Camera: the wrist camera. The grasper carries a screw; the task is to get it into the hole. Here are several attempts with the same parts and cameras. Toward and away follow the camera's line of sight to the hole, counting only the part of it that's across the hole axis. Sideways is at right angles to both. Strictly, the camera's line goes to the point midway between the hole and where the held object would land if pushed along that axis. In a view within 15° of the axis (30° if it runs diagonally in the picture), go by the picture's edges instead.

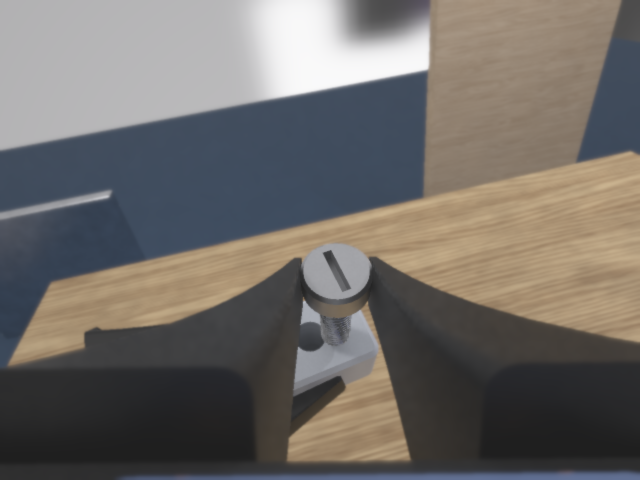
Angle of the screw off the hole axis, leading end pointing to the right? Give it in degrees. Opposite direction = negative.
1
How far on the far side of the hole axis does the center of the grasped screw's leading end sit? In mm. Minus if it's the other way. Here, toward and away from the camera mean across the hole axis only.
0.0
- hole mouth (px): (310, 336)
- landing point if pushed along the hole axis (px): (335, 335)

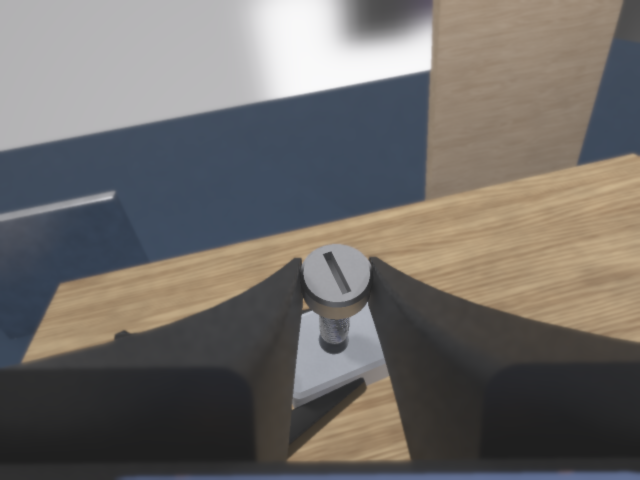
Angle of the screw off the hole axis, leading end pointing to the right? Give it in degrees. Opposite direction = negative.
0
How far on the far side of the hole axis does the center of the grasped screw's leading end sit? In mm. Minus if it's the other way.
0.0
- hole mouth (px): (333, 339)
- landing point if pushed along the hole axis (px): (333, 339)

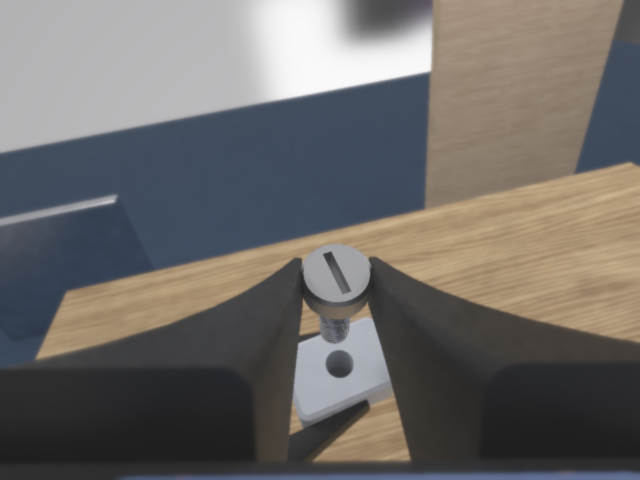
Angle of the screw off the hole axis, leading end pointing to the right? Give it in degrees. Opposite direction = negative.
0
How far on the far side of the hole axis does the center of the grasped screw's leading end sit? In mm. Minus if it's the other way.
4.4
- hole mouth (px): (339, 363)
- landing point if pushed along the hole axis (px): (333, 353)

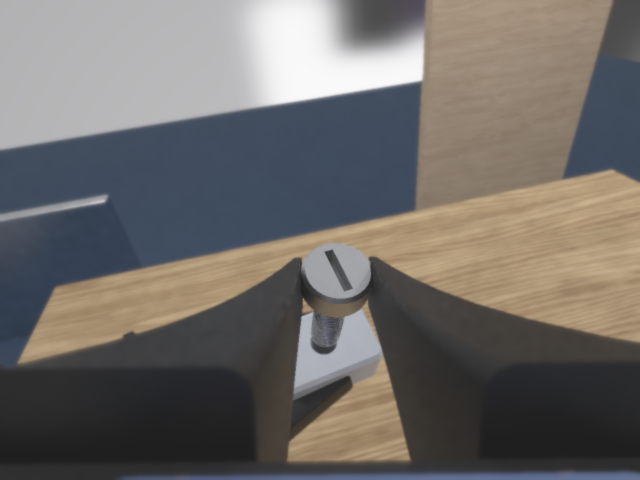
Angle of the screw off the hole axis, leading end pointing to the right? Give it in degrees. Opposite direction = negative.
-3
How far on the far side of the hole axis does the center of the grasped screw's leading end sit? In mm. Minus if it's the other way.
-8.6
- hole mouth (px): (323, 341)
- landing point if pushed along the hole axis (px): (323, 359)

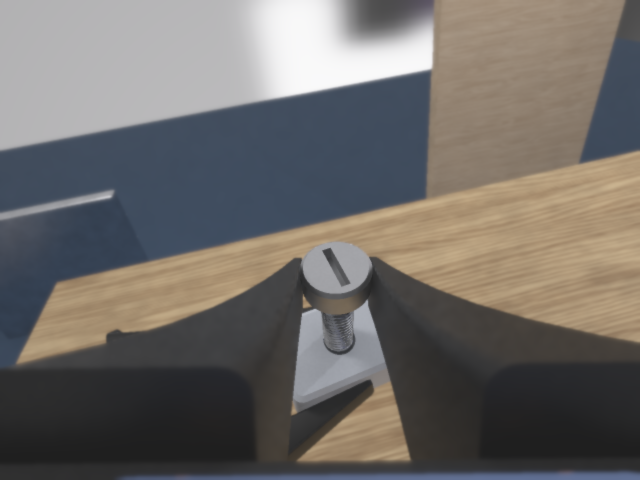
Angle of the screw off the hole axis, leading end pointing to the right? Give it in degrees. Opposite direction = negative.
3
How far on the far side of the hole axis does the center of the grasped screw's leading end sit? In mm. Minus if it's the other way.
0.0
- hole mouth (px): (339, 339)
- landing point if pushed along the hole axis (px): (338, 338)

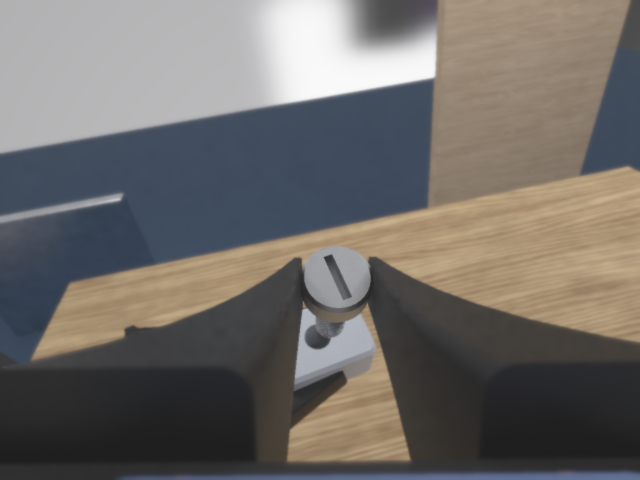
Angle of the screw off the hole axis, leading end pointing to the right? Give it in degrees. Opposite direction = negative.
-2
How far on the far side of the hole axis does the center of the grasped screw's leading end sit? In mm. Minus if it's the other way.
-6.9
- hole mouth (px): (317, 336)
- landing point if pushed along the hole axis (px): (329, 350)

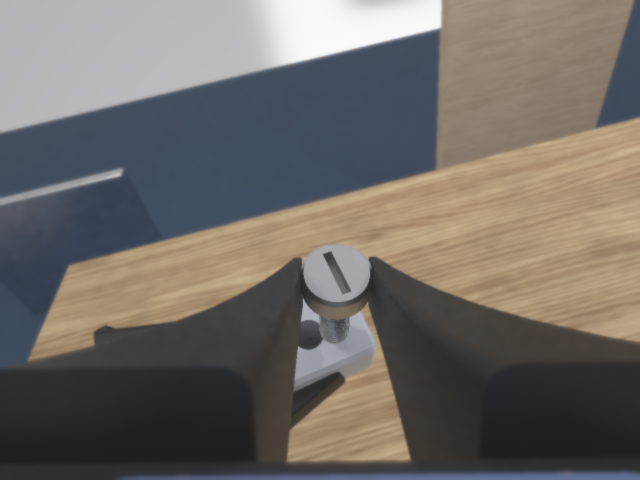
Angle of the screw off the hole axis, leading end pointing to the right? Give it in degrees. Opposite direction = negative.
-3
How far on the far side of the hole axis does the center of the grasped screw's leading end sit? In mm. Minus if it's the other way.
-2.1
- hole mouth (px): (308, 334)
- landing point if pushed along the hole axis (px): (334, 334)

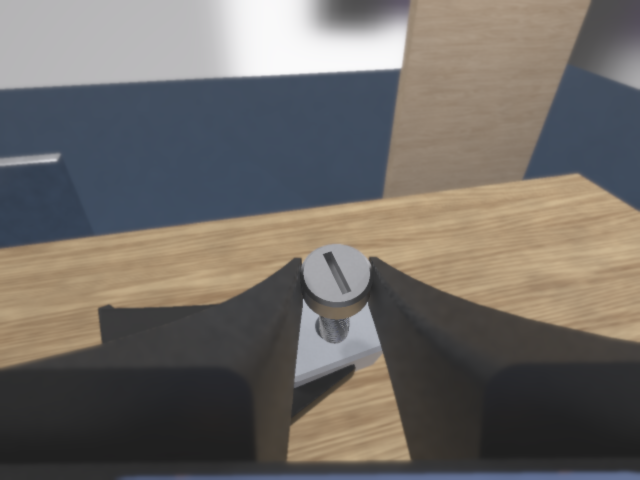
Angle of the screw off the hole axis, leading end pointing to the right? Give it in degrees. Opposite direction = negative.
9
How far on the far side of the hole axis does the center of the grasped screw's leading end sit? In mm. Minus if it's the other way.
-5.9
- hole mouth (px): (329, 326)
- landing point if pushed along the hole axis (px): (329, 340)
